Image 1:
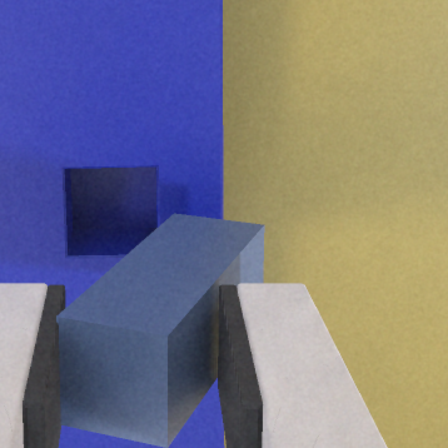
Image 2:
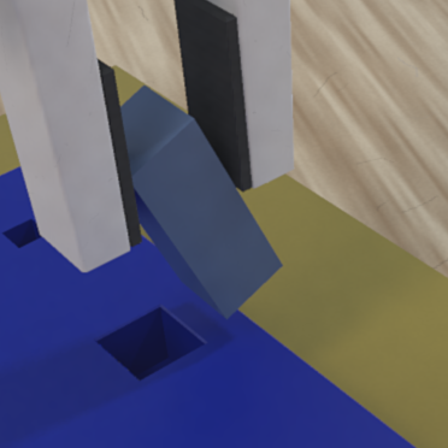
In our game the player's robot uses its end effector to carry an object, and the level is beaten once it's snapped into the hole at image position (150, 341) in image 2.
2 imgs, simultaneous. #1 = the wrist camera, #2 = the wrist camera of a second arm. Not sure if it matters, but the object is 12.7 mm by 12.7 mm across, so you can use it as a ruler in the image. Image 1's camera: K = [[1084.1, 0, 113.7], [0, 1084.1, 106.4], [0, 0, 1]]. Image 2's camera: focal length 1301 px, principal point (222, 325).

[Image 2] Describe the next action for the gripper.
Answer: Tilt the object's rear end 19 deg right and 12 deg farther from the camera, pivoting on its tip. Move the object 14.8 mm left and 3.5 mm closer to the camera. Then push it straight in.
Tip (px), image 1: (218, 263)
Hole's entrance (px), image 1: (111, 212)
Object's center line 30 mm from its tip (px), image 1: (133, 356)
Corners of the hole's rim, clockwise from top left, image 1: (64, 169), (156, 167), (158, 255), (67, 256)
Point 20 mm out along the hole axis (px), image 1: (107, 262)
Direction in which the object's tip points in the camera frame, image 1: [0.40, -0.21, 0.89]
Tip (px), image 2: (231, 273)
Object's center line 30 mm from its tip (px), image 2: (154, 158)
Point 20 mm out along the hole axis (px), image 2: (133, 244)
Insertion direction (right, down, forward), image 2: [0.09, 0.76, 0.65]
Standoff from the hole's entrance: 8.9 mm
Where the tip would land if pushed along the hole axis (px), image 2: (236, 315)
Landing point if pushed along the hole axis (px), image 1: (213, 241)
